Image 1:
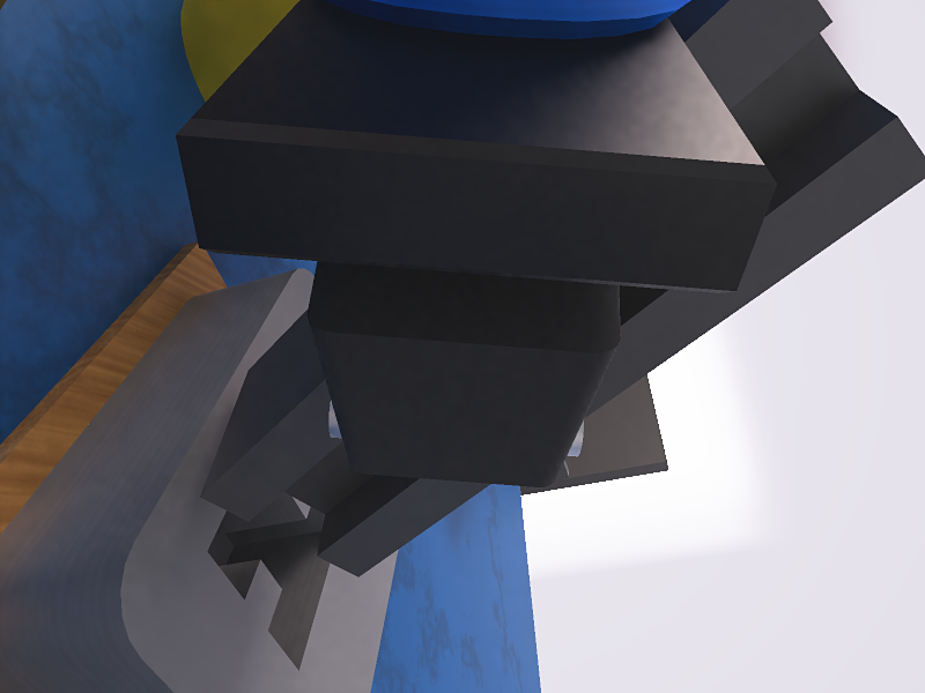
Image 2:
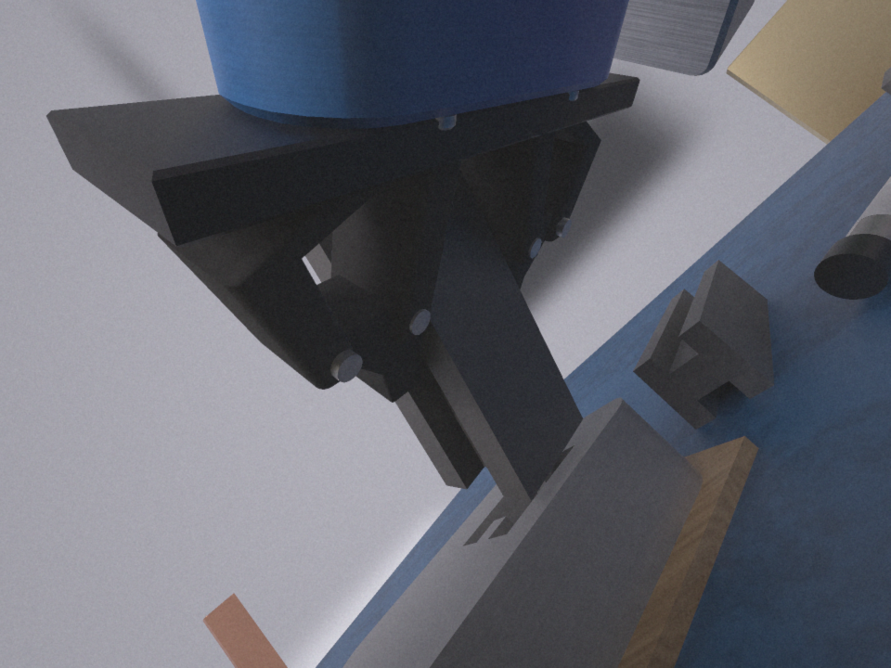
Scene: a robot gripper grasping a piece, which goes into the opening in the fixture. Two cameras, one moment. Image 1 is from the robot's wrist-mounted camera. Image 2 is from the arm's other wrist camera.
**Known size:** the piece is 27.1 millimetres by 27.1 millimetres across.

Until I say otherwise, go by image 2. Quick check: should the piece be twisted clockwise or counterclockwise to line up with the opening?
clockwise

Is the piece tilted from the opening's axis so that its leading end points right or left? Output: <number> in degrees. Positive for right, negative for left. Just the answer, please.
-12.3

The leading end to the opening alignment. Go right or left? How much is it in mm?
7.4 mm left

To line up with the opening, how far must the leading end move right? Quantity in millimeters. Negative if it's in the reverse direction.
-7.4

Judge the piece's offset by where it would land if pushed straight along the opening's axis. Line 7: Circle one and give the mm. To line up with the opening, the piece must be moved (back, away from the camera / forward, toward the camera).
Back, away from the camera, 13.0 mm

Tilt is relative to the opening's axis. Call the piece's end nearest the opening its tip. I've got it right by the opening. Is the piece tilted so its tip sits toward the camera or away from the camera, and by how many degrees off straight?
Tip away from the camera, 26.4°
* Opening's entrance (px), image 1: x=285, y=537
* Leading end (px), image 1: x=300, y=469
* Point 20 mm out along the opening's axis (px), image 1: x=391, y=519
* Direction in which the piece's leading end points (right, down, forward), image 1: [-0.69, 0.58, 0.44]
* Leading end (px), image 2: x=513, y=452
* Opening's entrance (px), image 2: x=516, y=497
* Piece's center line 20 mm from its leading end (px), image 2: x=477, y=387
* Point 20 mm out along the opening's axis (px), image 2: x=465, y=442
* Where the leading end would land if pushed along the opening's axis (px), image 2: x=543, y=484
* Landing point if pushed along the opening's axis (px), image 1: x=243, y=480

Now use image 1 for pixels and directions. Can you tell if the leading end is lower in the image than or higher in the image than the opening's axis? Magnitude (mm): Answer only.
10.6 mm higher
